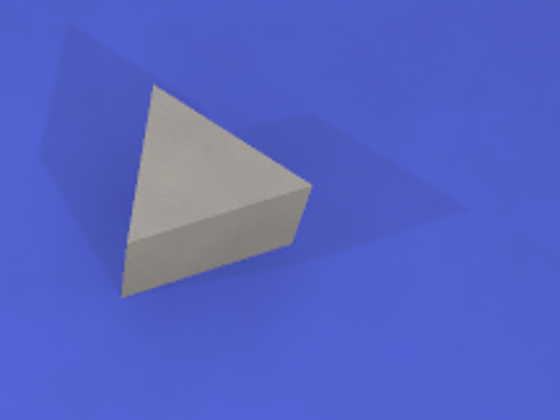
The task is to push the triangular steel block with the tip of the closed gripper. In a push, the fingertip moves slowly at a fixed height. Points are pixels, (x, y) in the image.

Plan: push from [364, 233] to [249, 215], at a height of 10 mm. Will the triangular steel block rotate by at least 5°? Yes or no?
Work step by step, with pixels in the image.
In the image, it goes mostly left.
The center of mass is at [191, 199]. Projected to the push's height, it's at [189, 207].
The push's line passes through the center of mass.
Pushing left, through the center of mass, slides it with almost no turn.
Answer: No
